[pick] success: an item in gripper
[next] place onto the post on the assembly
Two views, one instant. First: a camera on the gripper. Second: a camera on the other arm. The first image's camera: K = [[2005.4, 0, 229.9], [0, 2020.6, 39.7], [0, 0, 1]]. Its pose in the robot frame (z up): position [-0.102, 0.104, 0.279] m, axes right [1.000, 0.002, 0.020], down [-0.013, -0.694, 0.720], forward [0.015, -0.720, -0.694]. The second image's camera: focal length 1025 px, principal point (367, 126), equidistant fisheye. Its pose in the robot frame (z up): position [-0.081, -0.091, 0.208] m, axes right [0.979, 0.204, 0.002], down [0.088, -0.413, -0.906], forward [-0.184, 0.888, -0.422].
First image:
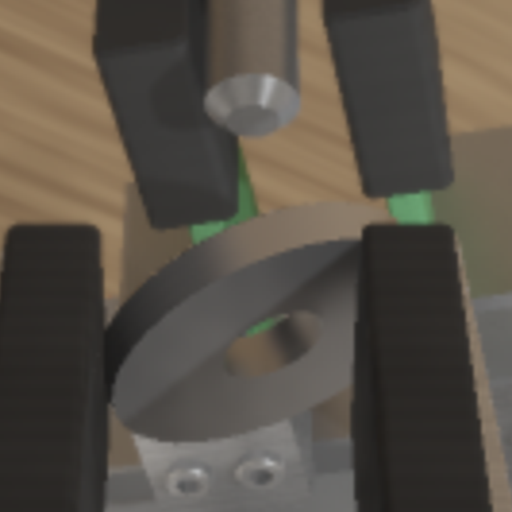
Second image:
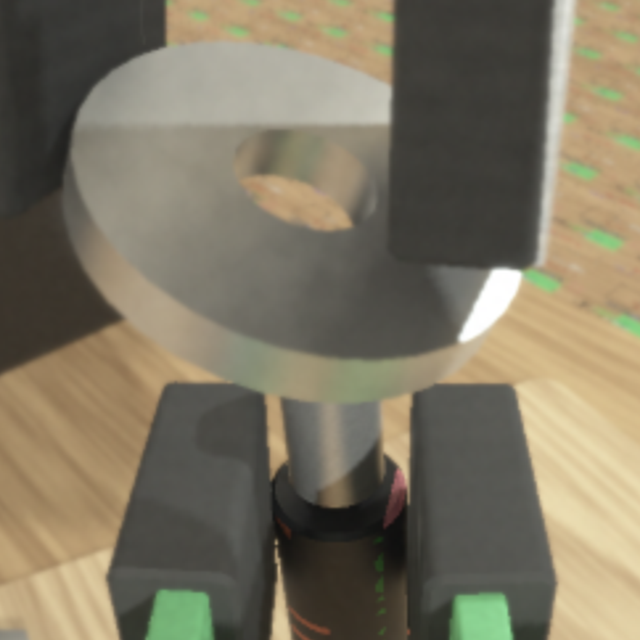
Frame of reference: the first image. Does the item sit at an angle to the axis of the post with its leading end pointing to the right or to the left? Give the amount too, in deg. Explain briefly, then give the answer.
Leading end at (255, 306)
10 mm back along its center line: (300, 404)
If it were straight, that would be at (256, 409)
The difference has a component of 44.3 px to the right
At about 12.01 px/mm, that's 44.3 / 12.01 = 3.7 mm
Its tail end leans asin(3.7 / 10) = 22° that way, so its leading end points to the left
Final answer: left, 22°
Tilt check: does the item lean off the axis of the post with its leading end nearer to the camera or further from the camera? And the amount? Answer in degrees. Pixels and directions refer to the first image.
nearer, 2°
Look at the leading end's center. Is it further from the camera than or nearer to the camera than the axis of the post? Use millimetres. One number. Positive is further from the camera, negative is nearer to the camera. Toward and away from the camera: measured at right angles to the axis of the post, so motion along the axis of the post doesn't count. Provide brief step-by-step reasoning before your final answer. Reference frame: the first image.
The first image: leading end at (255, 306), post at (252, 121)
The second image: leading end at (287, 224), post at (325, 318)
Let g be the gap along the axis, d the offset away from the first image's camera, and s the offset to the right in the first image
s ≈ 0.1 mm
In the first image it looks 15.9 mm out along the axis: 0.79 g + 0.61 d = 15.9
In the second image it looks 6.2 mm out along the axis: 0.78 g - 0.61 d - 0.17 s = 6.2
Solving: g = 14.1 mm, d = 7.8 mm
Final answer: 7.8
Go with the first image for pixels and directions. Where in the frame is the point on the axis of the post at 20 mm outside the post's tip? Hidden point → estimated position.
(254, 317)
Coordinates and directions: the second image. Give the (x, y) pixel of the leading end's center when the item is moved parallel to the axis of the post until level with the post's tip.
(302, 385)
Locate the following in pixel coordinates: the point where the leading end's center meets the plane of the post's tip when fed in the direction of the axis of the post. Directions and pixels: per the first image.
(254, 174)
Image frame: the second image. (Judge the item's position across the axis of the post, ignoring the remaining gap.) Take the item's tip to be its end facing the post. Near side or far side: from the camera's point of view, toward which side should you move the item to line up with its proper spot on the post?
Far side
